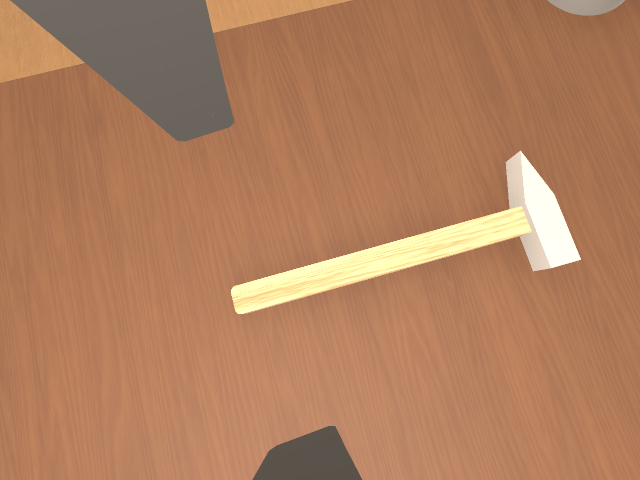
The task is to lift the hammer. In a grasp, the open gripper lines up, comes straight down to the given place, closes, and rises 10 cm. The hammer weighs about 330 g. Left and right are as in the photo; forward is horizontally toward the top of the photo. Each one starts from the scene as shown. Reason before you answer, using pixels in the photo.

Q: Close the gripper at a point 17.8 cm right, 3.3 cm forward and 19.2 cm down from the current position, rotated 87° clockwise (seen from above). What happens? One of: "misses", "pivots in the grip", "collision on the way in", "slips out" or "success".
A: Open fingertips: (493, 272) and (579, 235)
Their height above the table: 0.8 cm
Way in: clear.
The fingers overlap it by 1.5 cm from their tips.
Width at the pads: 2.5 cm
Once gripped, the pads press on it head-on.
Weight: about 330 g
Center of mass: (515, 226), 2.9 cm horizontally from the middle of where it's gripped
The pads can hold that.
Answer: success

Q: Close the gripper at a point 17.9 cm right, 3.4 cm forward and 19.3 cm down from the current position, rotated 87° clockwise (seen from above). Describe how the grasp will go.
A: Open fingertips: (494, 270) and (580, 234)
Their height above the table: 0.7 cm
Way in: clear.
The fingers overlap it by 1.5 cm from their tips.
Width at the pads: 2.5 cm
Once gripped, the pads press on it head-on.
Weight: about 330 g
Center of mass: (515, 226), 2.8 cm horizontally from the middle of where it's gripped
The pads can hold that.
Answer: It's held firmly, and lifts cleanly.

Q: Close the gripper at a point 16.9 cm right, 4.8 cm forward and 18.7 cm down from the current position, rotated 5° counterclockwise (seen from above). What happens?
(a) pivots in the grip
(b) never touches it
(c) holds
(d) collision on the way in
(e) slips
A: Open fingertips: (502, 189) and (552, 276)
Their height above the table: 1.3 cm
Way in: clear.
The fingers overlap it by 1.0 cm from their tips.
Width at the pads: 5.8 cm
Once gripped, the pads press on it about 10° from head-on.
Weight: about 330 g
Center of mass: (515, 226), 1.1 cm horizontally from the middle of where it's gripped
The pads can hold that.
Answer: c
